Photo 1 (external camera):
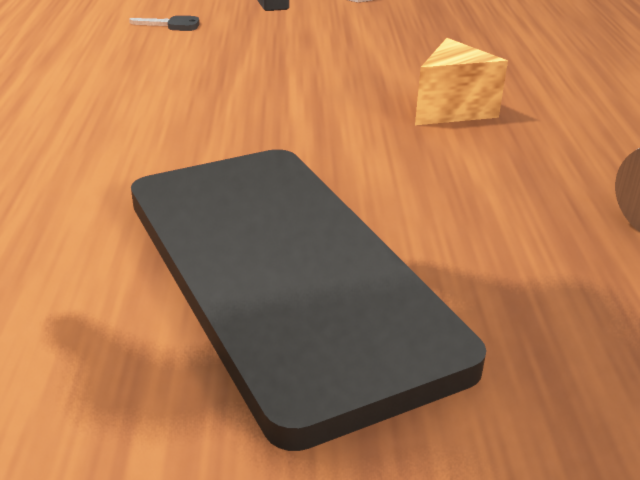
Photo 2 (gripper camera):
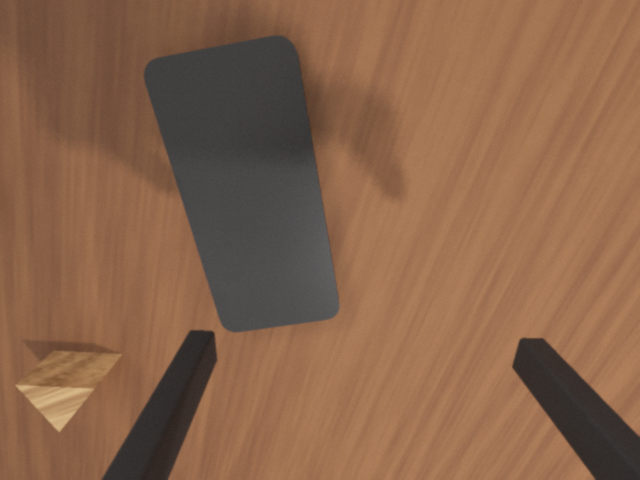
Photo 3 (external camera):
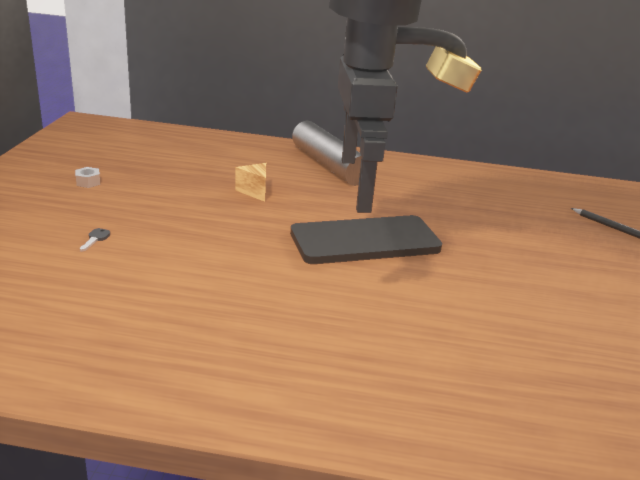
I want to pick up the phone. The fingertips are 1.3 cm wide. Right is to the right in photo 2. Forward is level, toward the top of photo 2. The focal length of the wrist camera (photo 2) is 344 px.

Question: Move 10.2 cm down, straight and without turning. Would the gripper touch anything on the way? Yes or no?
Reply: Yes
